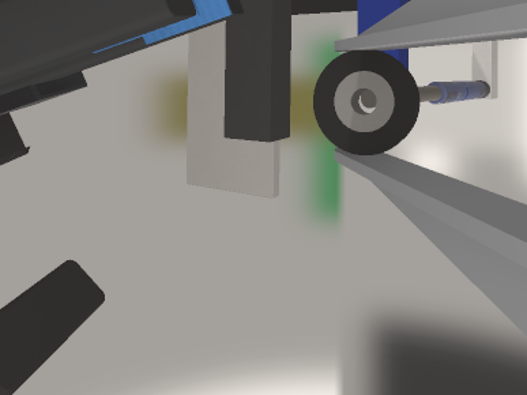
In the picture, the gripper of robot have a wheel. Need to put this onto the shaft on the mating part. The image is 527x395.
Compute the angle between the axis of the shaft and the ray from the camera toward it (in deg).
31°

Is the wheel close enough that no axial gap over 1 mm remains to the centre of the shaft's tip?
No

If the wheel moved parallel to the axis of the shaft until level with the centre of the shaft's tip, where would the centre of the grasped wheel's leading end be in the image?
(387, 99)

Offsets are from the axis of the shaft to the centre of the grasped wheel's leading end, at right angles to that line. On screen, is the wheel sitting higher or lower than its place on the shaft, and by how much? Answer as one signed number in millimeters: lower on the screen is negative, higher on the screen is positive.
-1 mm

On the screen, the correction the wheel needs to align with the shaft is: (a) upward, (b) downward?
(a) upward

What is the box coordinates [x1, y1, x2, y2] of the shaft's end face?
[360, 88, 377, 108]

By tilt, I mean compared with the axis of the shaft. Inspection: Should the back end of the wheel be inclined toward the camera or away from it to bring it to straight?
The back end should be inclined 21° away from the camera.

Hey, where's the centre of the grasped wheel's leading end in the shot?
(370, 101)

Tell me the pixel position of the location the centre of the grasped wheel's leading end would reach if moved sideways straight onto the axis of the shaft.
(351, 99)

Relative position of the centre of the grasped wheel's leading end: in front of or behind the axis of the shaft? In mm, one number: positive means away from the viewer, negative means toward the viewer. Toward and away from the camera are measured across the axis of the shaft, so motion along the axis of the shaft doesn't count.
-7

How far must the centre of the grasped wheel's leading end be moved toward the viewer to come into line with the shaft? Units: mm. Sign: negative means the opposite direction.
-7

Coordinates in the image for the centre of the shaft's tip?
(369, 98)
